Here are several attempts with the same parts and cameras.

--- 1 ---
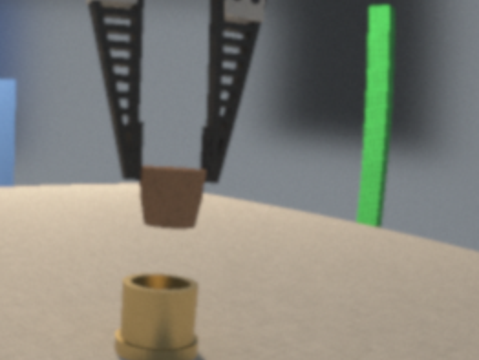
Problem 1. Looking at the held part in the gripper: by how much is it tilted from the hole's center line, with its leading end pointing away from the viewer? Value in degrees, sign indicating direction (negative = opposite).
0
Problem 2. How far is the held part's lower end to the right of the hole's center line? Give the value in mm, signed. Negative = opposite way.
2.1
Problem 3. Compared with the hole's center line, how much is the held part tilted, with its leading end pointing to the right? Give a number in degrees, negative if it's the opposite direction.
0
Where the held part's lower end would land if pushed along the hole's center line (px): (165, 285)

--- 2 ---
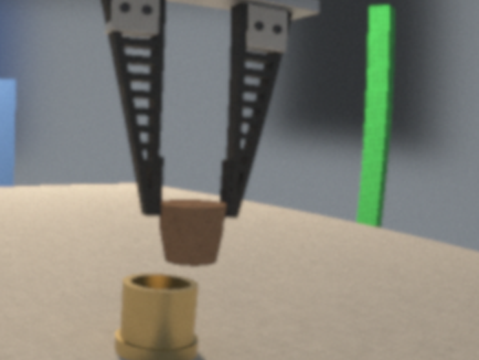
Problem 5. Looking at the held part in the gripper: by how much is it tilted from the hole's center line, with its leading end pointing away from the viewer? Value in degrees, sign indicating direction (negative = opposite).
1
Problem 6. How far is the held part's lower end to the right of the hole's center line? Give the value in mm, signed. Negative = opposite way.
11.3
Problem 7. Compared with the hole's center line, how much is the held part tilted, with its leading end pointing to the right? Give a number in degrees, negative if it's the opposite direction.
3
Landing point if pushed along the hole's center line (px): (188, 289)
